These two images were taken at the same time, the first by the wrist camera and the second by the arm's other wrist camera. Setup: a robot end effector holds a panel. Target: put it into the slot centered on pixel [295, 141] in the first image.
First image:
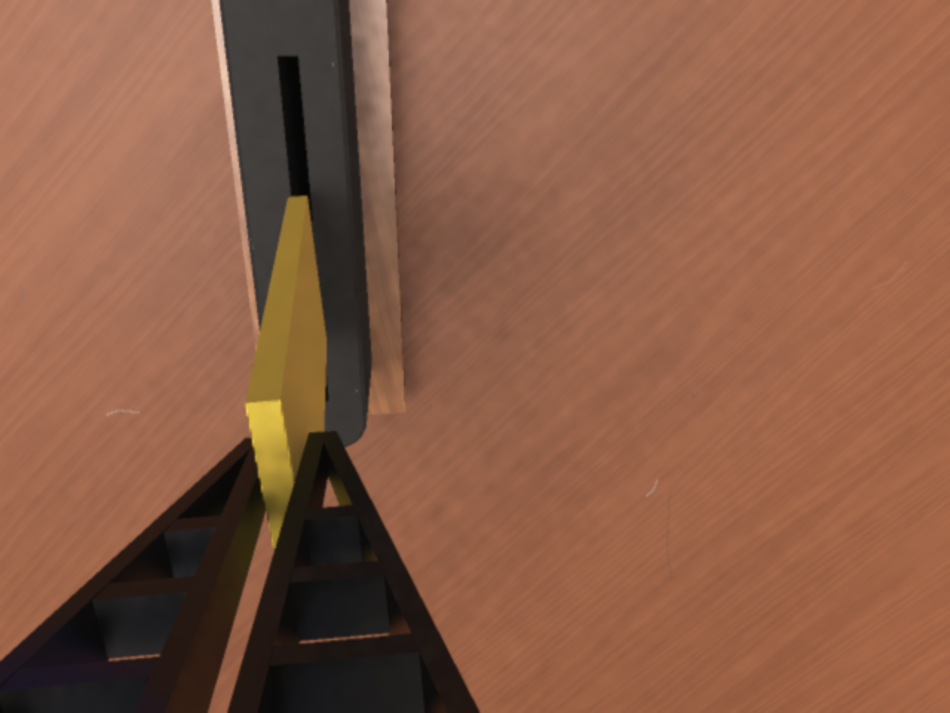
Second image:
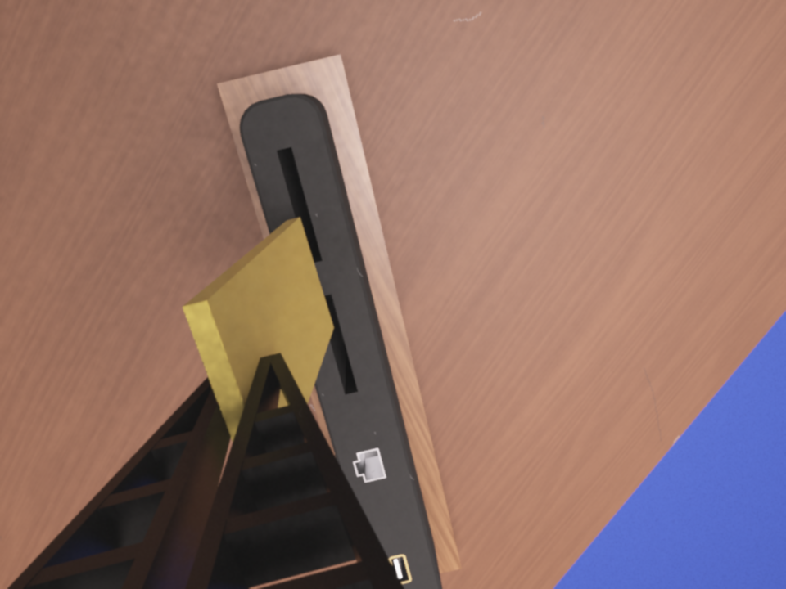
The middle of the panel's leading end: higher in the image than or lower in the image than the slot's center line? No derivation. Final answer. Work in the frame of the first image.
lower
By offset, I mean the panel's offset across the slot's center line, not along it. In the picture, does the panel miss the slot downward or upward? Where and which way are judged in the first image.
It misses downward in the picture.
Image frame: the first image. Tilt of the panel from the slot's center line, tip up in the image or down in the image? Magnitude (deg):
up, 3°
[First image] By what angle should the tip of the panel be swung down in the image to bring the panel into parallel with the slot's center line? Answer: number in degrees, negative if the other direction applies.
3
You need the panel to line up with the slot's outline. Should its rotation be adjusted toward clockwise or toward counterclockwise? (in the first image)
It should be adjusted toward clockwise.
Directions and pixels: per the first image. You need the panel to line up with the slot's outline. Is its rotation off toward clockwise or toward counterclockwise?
It's off toward counterclockwise.
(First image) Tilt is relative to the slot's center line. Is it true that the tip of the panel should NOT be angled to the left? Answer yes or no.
yes
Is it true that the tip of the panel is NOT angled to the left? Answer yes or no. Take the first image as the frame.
no
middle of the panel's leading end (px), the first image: (308, 272)
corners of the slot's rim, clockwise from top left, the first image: (276, 56), (298, 55), (313, 220), (293, 220)
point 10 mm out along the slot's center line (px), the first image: (290, 148)
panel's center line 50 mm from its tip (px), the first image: (299, 367)
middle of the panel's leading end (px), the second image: (310, 275)
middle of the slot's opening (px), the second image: (338, 345)
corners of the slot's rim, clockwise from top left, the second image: (317, 297), (331, 293), (358, 391), (345, 394)
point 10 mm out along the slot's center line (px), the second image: (337, 357)
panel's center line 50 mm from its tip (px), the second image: (281, 323)
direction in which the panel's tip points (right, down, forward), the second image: [0.02, -0.27, 0.96]
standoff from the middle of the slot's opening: 9 mm
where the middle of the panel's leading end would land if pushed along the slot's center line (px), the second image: (312, 267)
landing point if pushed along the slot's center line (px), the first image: (312, 261)
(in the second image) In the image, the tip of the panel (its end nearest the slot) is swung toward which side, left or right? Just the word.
right
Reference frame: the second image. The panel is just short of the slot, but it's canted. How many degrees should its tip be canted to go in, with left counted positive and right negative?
+5°
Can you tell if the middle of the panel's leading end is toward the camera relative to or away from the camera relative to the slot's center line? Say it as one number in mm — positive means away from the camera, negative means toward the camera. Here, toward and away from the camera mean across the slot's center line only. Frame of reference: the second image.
-27
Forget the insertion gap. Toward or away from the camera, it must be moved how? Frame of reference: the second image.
Away from the camera
